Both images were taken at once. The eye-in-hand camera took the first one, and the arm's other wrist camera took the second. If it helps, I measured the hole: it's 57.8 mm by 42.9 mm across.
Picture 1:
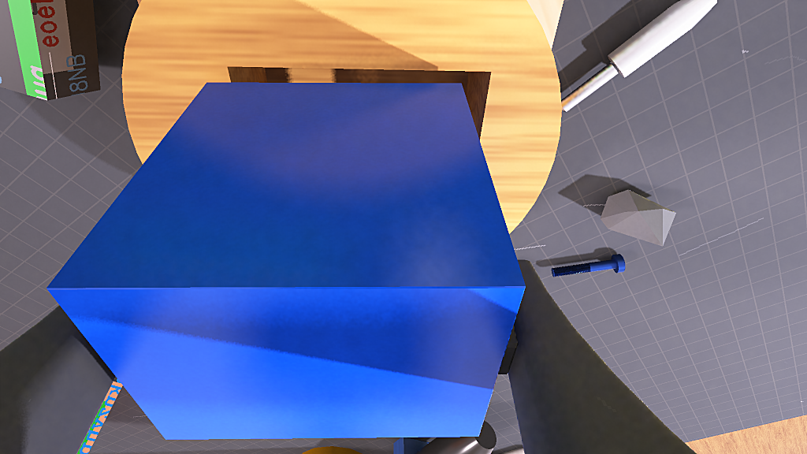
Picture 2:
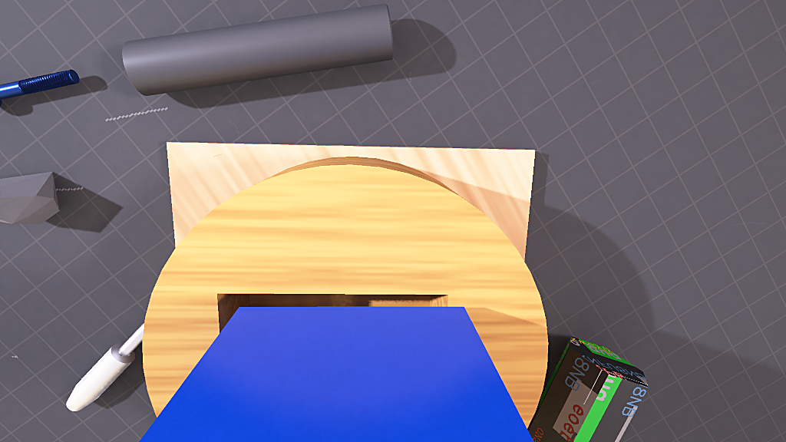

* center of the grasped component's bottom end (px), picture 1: [341, 161]
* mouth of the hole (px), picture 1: [362, 153]
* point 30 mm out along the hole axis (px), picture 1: [354, 233]
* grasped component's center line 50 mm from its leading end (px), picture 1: [315, 333]
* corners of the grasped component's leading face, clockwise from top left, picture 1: [207, 82], [461, 83], [445, 222], [247, 222]
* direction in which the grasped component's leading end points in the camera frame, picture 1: [-0.01, -0.66, 0.75]
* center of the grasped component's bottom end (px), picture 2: [353, 379]
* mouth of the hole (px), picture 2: [334, 371]
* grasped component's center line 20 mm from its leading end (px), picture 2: [348, 435]
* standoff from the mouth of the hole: 0.37 cm
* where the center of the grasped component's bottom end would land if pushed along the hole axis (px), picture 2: [353, 371]
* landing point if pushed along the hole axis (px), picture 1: [342, 153]
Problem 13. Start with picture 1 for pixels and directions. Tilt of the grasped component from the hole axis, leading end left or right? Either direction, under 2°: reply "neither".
neither
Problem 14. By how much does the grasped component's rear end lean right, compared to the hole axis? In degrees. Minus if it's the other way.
1
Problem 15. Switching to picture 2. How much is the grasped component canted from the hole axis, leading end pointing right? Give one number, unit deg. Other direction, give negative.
1
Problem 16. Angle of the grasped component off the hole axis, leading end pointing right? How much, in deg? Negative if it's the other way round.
1
